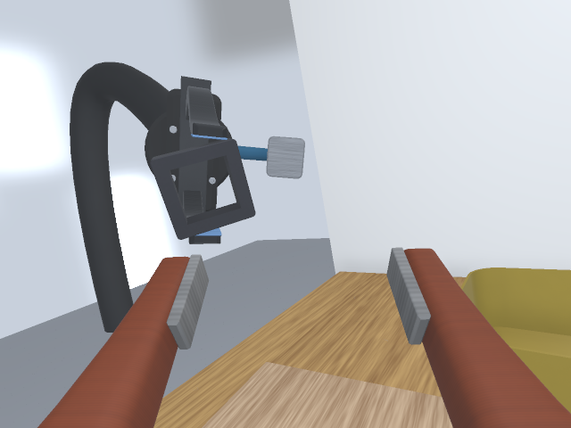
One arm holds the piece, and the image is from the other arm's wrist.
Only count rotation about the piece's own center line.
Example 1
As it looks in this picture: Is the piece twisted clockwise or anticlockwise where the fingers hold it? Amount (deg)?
anticlockwise, 19°
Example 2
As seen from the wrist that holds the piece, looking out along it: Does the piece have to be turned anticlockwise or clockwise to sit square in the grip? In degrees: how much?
anticlockwise, 19°
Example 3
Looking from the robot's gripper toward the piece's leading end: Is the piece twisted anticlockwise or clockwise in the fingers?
clockwise
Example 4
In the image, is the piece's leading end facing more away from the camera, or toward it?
toward
